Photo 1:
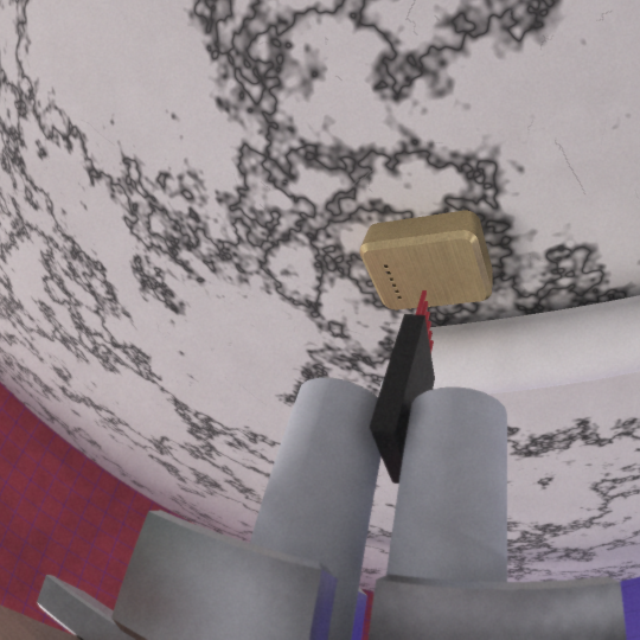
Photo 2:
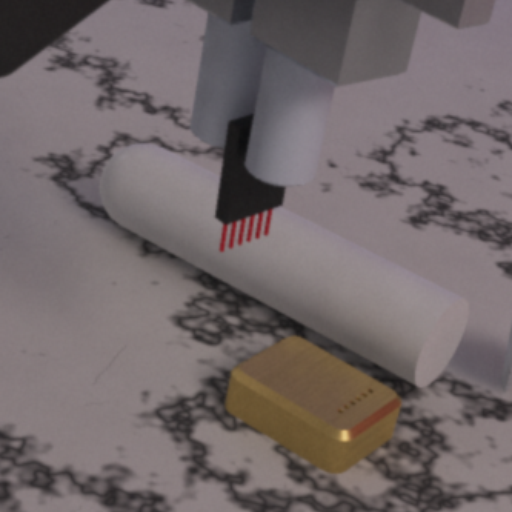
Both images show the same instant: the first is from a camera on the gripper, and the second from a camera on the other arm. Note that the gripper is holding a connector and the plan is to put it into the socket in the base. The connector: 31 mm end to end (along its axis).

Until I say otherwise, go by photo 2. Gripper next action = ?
Tilt the connector's rear end 4° away from the viewer, pivoting on its tip. Twist it 10° anticlockwise, as seen from its rear end. Move the connector 32.6 mm to the right and 8.8 mm away from the viewer. Then slide it straight in.
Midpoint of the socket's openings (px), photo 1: (392, 282)
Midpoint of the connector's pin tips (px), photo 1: (428, 317)
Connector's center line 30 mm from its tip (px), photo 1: (394, 454)
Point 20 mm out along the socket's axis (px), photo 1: (378, 332)
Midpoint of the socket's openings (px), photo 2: (355, 400)
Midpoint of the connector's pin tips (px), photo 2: (244, 242)
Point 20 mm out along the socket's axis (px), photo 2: (374, 330)
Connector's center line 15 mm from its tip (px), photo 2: (253, 183)
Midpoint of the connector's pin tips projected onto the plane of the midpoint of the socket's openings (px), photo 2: (215, 390)
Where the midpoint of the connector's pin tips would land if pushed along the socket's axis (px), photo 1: (449, 205)
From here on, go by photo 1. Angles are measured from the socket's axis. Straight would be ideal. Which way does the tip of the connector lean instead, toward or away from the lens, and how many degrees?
Away from the lens, 3°
